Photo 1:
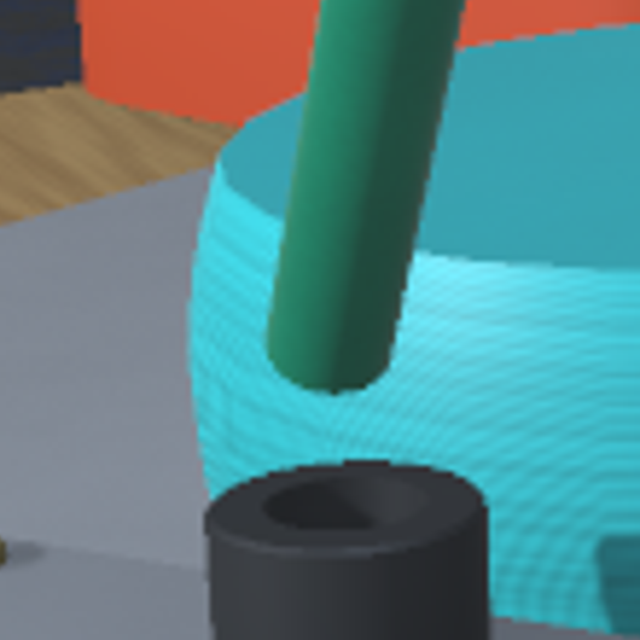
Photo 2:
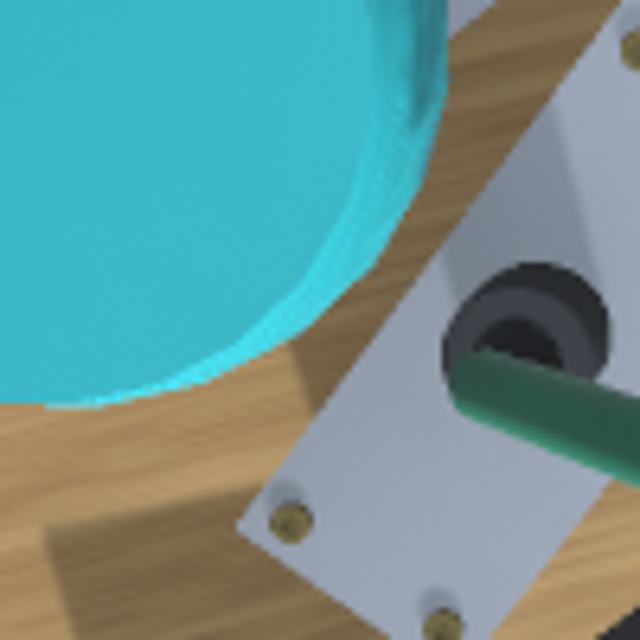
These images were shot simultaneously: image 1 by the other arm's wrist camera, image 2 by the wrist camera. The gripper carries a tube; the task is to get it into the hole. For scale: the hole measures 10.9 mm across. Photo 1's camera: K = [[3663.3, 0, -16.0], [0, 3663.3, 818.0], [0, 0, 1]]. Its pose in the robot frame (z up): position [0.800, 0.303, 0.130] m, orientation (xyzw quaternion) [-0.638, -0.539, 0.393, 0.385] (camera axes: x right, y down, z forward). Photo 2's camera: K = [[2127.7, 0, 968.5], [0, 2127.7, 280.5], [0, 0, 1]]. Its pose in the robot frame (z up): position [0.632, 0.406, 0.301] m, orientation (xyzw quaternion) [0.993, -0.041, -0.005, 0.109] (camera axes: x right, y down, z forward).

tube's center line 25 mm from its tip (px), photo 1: (381, 62)
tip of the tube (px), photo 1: (328, 346)
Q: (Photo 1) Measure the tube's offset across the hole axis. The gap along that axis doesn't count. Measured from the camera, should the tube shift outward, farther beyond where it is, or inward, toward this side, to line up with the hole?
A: Inward
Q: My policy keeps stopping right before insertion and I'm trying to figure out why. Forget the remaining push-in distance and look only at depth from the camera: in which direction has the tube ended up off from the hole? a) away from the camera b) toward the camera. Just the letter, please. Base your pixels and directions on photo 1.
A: a
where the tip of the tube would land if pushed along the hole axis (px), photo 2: (503, 363)
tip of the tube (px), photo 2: (484, 385)
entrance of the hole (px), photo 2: (517, 360)
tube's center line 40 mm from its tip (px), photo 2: (614, 432)
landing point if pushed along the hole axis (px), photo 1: (335, 495)
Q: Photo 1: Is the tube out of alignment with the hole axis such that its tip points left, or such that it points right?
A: left
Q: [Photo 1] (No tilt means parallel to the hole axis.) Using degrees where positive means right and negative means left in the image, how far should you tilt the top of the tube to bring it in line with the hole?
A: -9°
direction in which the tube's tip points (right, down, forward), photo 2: [-0.52, -0.08, 0.85]
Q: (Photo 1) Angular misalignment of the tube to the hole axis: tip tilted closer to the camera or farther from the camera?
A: farther
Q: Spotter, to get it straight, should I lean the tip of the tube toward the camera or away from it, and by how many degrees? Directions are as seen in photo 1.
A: Toward the camera, 31°
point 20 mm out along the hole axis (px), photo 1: (329, 207)
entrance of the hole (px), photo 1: (344, 503)
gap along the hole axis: 10.3 mm
